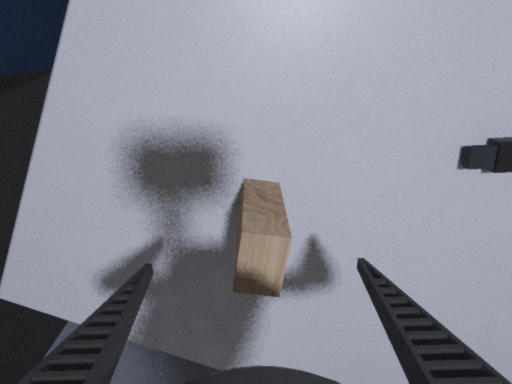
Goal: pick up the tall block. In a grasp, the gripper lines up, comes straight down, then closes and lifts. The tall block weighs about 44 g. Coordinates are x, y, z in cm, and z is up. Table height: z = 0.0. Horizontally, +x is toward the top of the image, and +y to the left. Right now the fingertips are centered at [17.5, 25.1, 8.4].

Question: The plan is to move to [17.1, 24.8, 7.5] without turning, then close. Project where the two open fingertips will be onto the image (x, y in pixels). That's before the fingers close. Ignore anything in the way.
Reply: [163, 264] and [356, 259]

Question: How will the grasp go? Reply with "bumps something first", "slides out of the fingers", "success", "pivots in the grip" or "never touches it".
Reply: success
